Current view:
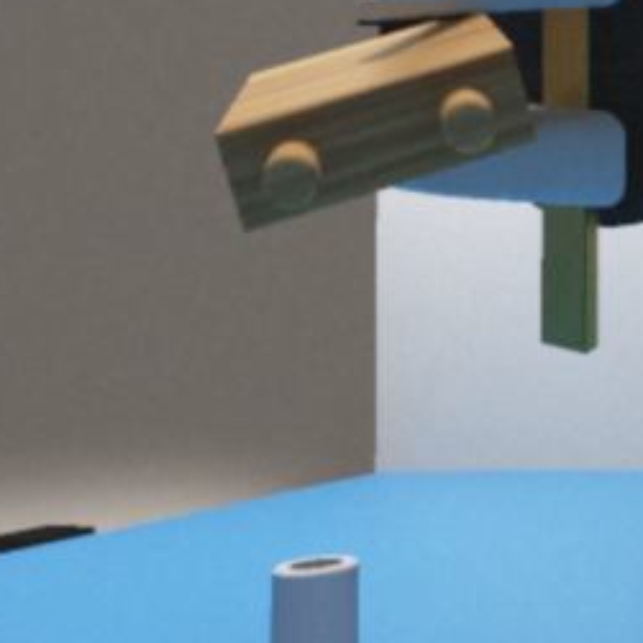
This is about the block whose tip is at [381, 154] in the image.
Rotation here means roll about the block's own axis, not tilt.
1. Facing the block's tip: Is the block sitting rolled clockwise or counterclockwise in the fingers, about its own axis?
Counterclockwise
